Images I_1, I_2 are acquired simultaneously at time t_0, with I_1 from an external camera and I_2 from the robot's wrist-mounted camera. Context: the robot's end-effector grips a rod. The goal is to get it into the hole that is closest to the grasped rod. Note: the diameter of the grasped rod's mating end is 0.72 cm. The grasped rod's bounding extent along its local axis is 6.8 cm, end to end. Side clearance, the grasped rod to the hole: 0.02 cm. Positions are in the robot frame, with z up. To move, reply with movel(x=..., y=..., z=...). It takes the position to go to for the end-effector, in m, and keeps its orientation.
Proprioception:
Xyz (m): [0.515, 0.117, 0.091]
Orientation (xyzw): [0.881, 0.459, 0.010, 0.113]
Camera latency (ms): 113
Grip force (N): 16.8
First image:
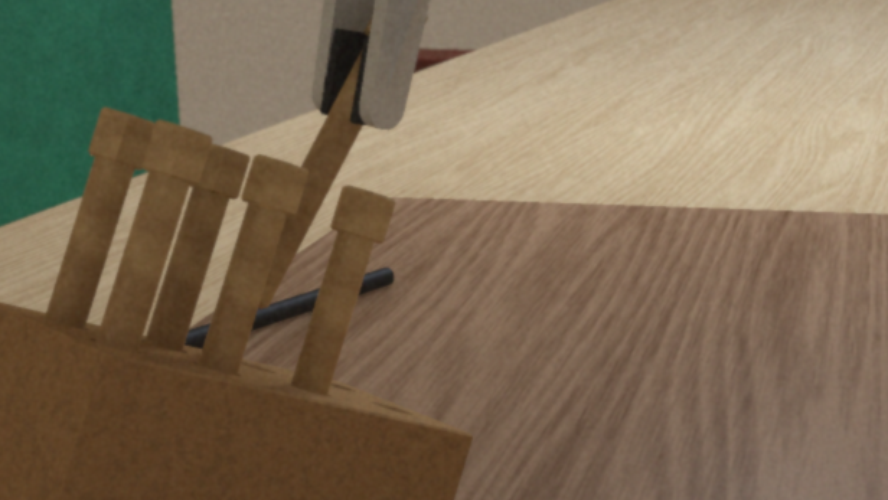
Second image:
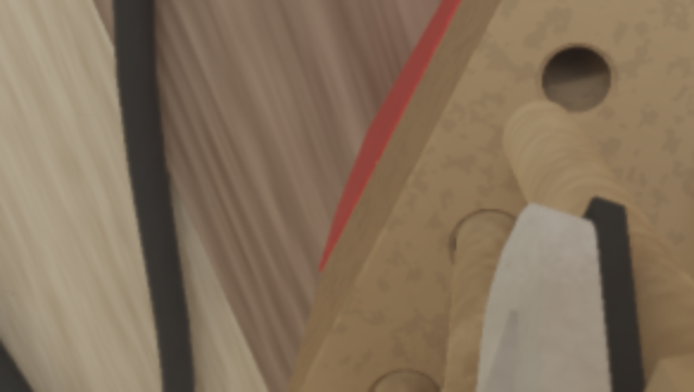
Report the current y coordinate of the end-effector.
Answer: 0.117 m
